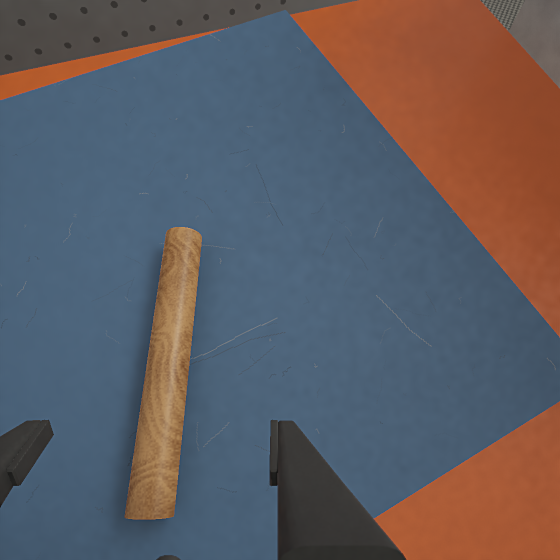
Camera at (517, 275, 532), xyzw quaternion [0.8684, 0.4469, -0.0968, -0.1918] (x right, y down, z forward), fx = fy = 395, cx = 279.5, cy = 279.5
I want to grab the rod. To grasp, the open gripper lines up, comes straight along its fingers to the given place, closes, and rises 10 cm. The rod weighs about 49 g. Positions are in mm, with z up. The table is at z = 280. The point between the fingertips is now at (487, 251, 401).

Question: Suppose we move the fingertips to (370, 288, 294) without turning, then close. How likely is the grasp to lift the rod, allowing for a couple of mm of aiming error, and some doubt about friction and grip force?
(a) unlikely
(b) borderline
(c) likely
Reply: c

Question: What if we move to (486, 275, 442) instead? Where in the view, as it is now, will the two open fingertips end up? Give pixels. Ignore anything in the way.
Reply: (56, 343) and (348, 343)

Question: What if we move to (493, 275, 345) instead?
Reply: (171, 416) and (323, 416)
